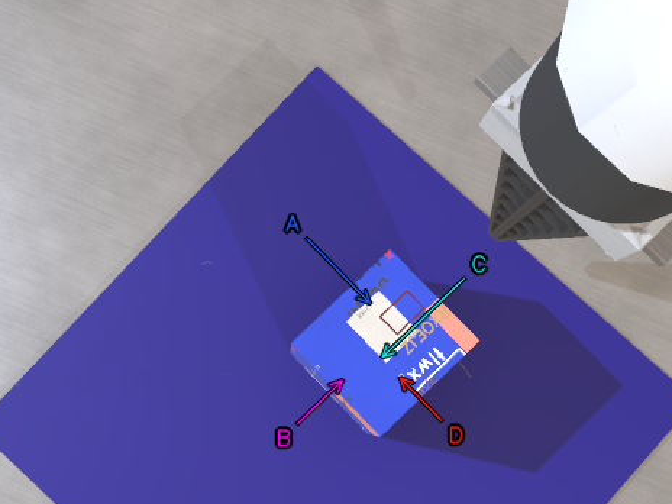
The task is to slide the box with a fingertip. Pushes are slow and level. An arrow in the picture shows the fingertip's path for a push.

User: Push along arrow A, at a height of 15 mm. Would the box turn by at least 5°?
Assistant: Yes
